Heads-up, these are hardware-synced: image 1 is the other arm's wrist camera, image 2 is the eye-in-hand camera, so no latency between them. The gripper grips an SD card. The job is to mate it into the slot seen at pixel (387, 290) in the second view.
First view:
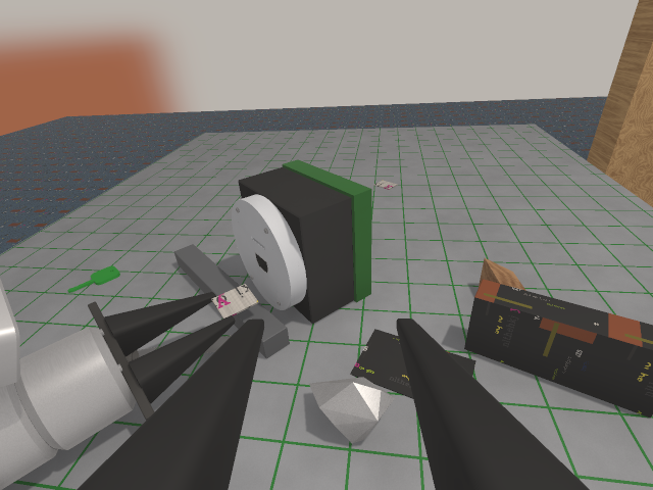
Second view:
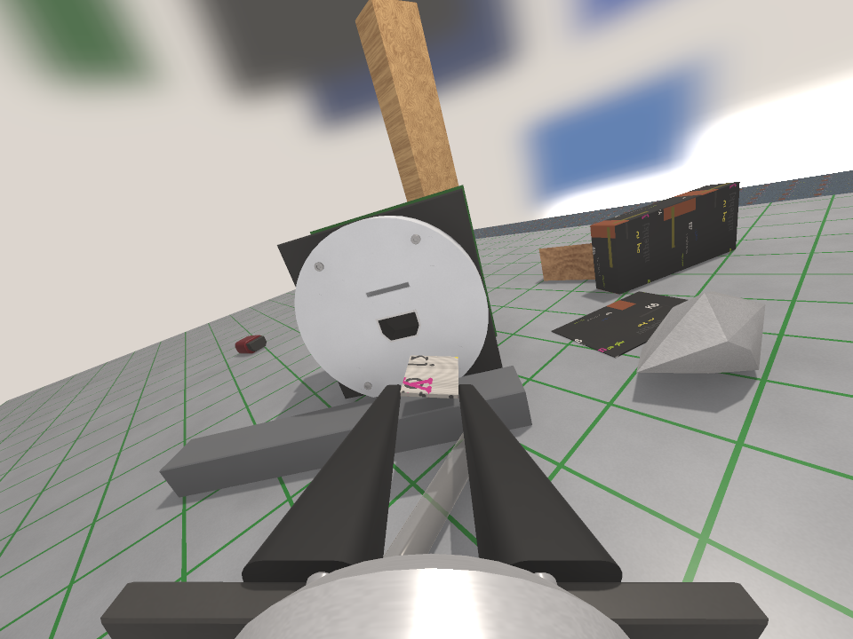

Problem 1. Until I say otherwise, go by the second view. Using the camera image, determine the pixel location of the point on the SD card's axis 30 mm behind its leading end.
(429, 392)
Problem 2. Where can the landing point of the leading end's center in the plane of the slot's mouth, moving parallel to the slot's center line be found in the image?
(436, 338)
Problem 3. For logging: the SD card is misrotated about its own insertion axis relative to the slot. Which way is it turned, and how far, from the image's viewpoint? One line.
clockwise 15 degrees
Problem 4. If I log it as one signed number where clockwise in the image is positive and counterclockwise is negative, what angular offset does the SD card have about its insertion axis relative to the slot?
15°
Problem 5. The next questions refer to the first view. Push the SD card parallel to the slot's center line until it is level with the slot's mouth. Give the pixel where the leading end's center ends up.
(273, 282)
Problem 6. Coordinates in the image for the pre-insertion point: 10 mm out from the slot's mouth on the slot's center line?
(248, 246)
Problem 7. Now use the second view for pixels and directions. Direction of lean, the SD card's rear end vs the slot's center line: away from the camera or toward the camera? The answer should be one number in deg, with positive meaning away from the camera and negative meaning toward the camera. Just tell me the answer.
0
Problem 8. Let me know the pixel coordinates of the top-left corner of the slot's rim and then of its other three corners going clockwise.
(365, 293), (407, 282), (409, 286), (367, 297)
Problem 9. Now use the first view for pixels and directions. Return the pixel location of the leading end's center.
(251, 293)
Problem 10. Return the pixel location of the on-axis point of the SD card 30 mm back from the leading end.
(219, 308)
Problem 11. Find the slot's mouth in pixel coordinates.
(258, 242)
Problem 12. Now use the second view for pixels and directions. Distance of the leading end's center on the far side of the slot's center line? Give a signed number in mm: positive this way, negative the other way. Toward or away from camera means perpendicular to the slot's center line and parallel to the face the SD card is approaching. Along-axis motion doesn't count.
18
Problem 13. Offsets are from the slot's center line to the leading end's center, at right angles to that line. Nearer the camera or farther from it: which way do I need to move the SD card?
Nearer the camera.
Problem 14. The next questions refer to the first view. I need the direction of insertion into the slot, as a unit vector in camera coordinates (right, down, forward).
[0.79, -0.36, 0.49]
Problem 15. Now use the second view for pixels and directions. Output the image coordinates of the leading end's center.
(434, 357)
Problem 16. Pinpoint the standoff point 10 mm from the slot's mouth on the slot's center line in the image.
(383, 295)
